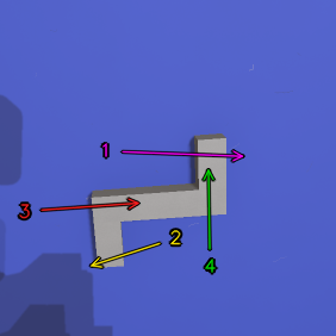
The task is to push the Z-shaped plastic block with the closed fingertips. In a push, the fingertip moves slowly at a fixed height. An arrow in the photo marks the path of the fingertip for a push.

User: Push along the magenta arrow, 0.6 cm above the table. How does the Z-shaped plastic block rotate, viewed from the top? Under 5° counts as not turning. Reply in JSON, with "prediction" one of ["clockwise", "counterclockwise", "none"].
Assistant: {"prediction": "clockwise"}

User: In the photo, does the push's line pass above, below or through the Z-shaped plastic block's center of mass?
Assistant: Above it

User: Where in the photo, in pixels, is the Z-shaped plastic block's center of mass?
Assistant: (158, 202)

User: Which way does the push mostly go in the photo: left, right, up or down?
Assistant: right

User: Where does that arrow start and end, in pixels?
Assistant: From (122, 151) to (242, 156)
